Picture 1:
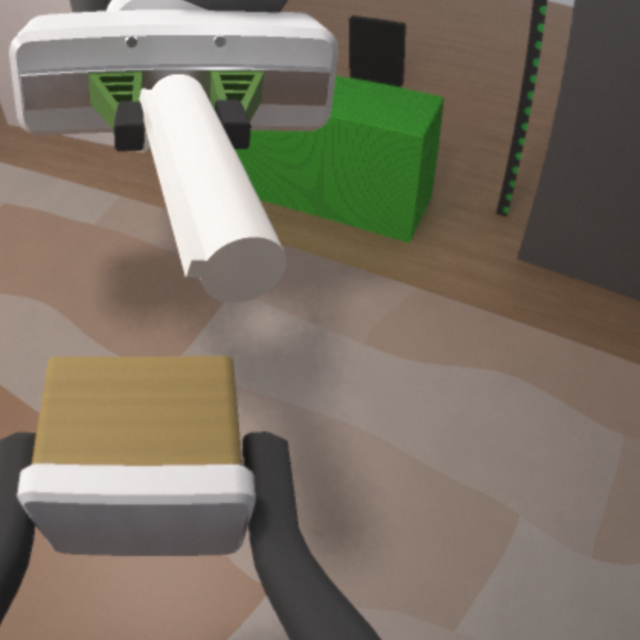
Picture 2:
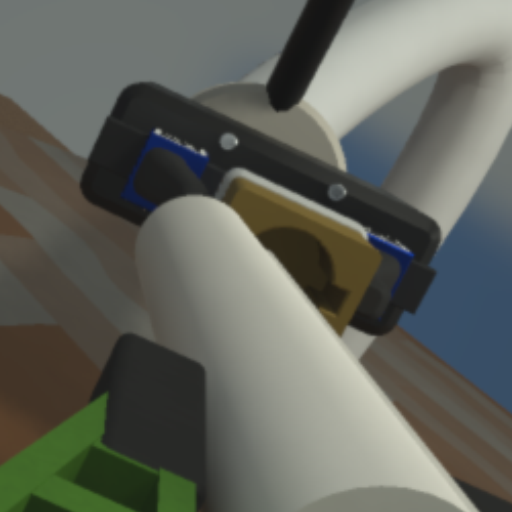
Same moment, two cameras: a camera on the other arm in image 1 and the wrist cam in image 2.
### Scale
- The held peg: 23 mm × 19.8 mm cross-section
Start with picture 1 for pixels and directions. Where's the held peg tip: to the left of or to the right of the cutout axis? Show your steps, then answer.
Tip at (244, 271), cutout at (143, 398)
Gap along the axis ≈ 31.3 mm
Pushed straight in, it lands at (259, 389)
Its miss has a component of 116.6 px to the right
Scale that way ≈ 5.37 px/mm
Offset = 116.6 / 5.37 = 21.7 mm
Answer: right

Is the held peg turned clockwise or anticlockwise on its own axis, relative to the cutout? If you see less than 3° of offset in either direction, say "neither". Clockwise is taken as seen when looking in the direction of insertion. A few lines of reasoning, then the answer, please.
Across its tip, its midline runs from (195, 268) to (289, 273)
Matched to the cutout, that would run from (193, 278) to (292, 265)
So it's rolled about 14° anticlockwise
Answer: anticlockwise

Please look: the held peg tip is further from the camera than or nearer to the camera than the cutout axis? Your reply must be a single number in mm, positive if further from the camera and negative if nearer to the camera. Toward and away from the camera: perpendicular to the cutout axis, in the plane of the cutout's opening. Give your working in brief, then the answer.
Picture 1: tip at (244, 271), cutout at (143, 398)
Picture 2: tip at (192, 252), cutout at (283, 276)
Let g be the gap along the axis, d the offset away from picture 1's camera, and s the offset to the right in picture 1
s ≈ 21.7 mm
In picture 1 it looks 28.5 mm out along the axis: 0.84 g - 0.53 d + 0.07 s = 28.5
In picture 2 it looks -12.2 mm across the axis (right is positive): -0.79 d - 0.61 s = -12.2
Solving: g = 31.3 mm, d = -1.3 mm
Answer: -1.3

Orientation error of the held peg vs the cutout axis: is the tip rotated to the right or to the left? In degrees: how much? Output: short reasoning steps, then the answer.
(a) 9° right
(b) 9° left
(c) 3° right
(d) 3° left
Tip at (244, 271)
50 mm back along its center line: (199, 155)
If it were straight, that would be at (227, 151)
The difference has a component of 28.2 px to the left
At about 3.43 px/mm, that's 28.2 / 3.43 = 8.2 mm
Its rear end leans asin(8.2 / 50) = 9° that way, so its tip points to the right
Answer: a
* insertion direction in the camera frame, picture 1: [0.02, 0.70, -0.72]
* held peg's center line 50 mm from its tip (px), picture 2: (254, 378)
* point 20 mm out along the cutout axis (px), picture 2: (294, 301)
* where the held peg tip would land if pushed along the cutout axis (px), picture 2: (192, 221)
